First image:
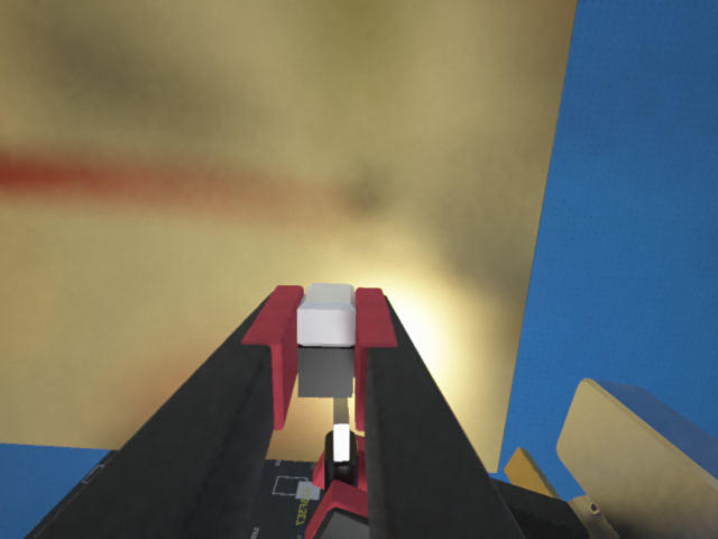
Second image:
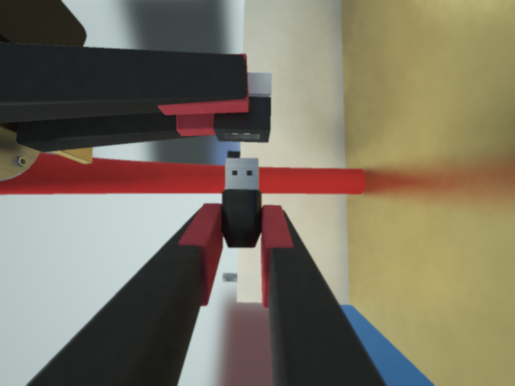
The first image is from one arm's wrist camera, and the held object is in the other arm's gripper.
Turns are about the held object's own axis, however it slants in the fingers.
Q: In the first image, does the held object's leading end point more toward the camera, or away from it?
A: Toward
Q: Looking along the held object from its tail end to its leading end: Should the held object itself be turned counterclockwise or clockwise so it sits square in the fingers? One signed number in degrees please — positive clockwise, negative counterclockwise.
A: -2.6
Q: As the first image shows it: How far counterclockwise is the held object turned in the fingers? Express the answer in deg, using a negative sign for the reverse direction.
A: 2.6
